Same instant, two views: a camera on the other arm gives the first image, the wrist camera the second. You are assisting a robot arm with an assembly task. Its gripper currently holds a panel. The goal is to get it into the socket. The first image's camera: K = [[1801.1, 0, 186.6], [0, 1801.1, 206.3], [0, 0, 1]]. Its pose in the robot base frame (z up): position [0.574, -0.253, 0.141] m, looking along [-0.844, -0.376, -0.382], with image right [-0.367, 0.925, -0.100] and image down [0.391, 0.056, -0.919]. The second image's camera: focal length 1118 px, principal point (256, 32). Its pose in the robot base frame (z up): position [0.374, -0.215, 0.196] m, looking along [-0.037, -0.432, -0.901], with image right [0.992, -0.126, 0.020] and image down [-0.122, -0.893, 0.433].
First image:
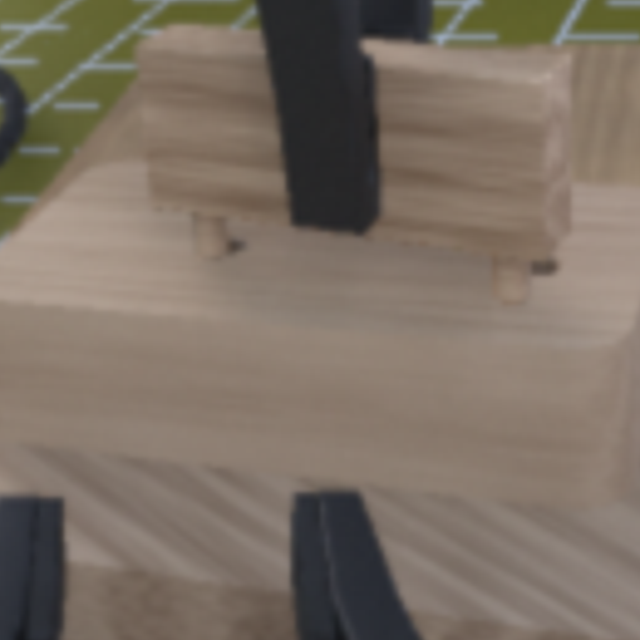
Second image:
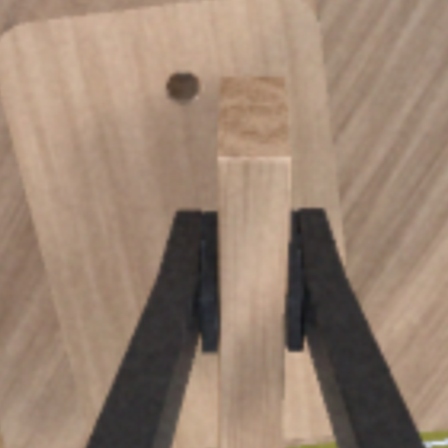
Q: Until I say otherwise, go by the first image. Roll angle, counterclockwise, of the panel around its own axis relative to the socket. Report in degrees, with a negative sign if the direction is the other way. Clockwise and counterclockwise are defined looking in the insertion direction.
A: -8
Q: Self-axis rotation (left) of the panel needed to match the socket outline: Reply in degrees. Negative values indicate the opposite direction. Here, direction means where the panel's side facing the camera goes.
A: -8
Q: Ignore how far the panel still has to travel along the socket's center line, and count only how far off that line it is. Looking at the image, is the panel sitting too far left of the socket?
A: Yes
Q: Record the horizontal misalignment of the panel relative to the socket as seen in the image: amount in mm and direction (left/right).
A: 3.3 mm left
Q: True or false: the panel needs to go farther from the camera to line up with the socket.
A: True
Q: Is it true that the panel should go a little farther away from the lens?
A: Yes
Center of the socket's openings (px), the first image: (378, 255)
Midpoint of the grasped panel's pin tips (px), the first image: (355, 275)
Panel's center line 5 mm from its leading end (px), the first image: (353, 242)
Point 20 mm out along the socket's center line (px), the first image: (369, 121)
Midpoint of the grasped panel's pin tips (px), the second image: (249, 203)
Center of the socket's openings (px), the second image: (203, 202)
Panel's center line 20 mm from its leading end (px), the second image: (250, 275)
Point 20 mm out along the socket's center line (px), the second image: (200, 275)
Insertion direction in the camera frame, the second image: [-0.02, -0.43, 0.90]
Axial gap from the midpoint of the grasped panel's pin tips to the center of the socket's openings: 0.4 mm
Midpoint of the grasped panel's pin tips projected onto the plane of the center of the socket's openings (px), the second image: (249, 201)
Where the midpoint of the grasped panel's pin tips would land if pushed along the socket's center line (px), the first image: (356, 278)
